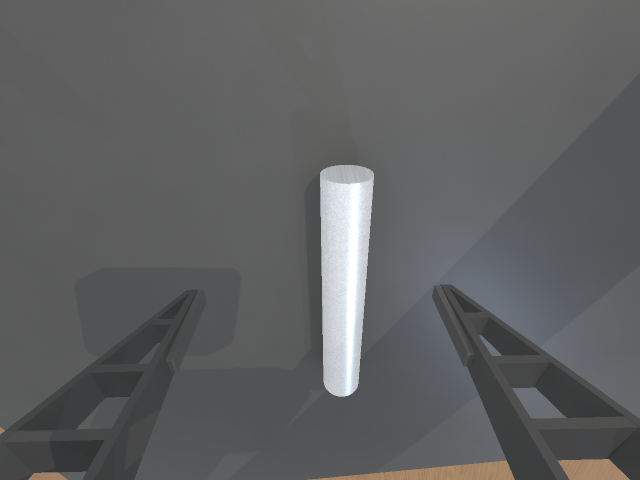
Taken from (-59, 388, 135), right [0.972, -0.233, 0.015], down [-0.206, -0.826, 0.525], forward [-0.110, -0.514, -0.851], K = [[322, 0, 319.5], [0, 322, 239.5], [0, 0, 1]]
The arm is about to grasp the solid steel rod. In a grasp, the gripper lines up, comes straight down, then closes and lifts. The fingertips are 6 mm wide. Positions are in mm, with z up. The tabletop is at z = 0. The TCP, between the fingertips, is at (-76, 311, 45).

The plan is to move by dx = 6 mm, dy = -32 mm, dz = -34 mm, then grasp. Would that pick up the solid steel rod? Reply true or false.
true

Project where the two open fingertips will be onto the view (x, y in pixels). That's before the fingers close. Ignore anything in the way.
(262, 295) and (426, 291)
